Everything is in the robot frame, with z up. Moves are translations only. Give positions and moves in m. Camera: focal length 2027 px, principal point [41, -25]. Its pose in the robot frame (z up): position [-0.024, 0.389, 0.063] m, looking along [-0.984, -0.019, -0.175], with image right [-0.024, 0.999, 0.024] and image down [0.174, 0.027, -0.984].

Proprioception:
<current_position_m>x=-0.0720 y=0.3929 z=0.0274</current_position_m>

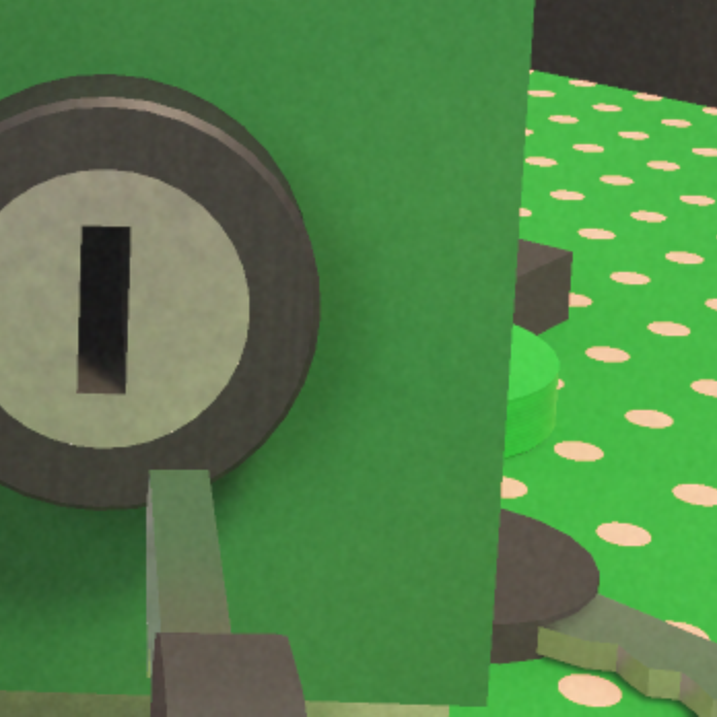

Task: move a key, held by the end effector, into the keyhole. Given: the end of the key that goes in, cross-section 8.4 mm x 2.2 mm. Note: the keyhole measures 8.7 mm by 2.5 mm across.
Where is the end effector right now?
x=-0.0720 y=0.3929 z=0.0274
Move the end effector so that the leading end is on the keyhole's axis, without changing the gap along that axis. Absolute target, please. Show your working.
Now at x=-0.0720 y=0.3929 z=0.0274
Move by x=0.0000 y=-0.0027 z=0.0017
x: -0.0720 + 0.0000 = -0.0720
y: 0.3929 - 0.0027 = 0.3902
z: 0.0274 + 0.0017 = 0.0291
So: x=-0.0720 y=0.3902 z=0.0291
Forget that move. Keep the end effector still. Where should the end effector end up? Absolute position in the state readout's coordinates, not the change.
x=-0.0720 y=0.3929 z=0.0274
